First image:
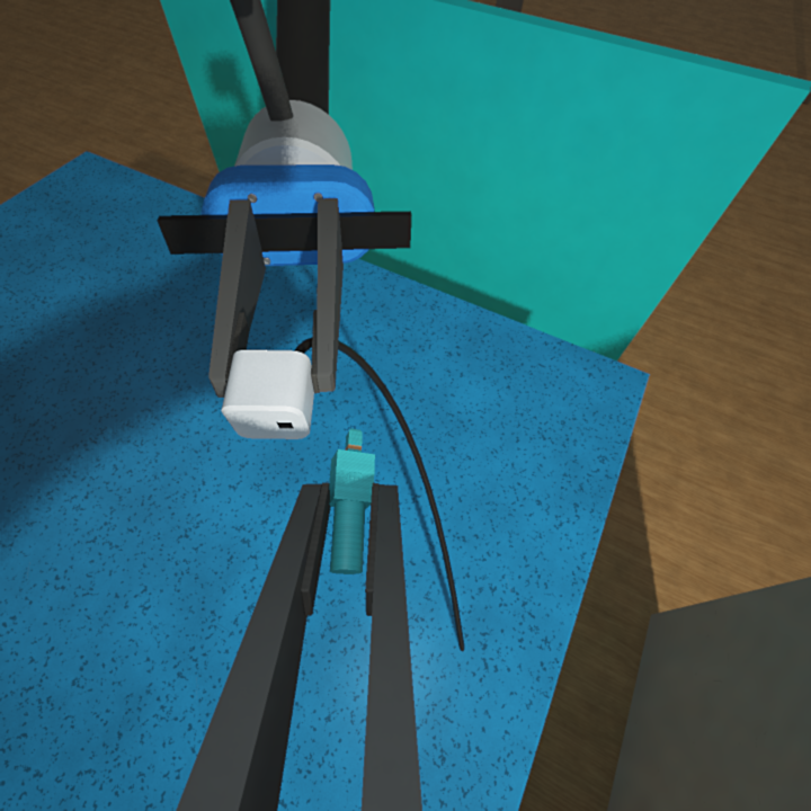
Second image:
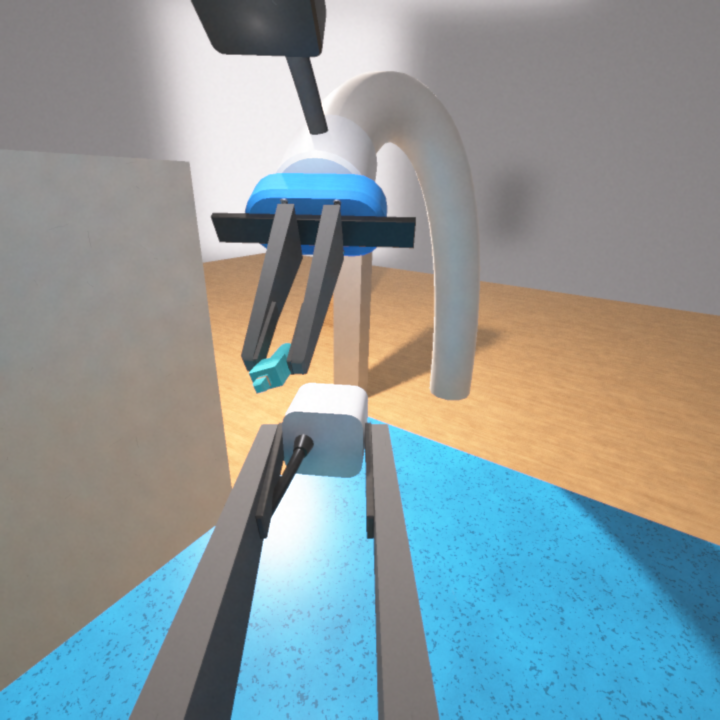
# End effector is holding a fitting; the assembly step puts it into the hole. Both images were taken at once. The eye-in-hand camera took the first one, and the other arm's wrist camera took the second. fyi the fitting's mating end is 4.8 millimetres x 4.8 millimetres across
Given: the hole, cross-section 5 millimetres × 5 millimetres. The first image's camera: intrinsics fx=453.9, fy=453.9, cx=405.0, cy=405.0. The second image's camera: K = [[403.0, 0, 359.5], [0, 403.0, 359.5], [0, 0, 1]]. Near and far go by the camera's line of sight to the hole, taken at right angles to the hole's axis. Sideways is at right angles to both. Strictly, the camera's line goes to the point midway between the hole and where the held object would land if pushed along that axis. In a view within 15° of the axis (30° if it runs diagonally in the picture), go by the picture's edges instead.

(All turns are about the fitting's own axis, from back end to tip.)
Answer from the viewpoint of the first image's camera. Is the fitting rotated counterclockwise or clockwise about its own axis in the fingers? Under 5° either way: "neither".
clockwise
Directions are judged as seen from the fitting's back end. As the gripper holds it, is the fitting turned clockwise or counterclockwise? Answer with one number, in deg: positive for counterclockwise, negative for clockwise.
-18.9
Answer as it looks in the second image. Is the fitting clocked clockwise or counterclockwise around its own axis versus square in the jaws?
counterclockwise
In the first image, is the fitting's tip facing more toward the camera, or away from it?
away
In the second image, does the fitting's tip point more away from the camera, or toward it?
toward
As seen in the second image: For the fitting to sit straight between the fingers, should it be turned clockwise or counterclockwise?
clockwise
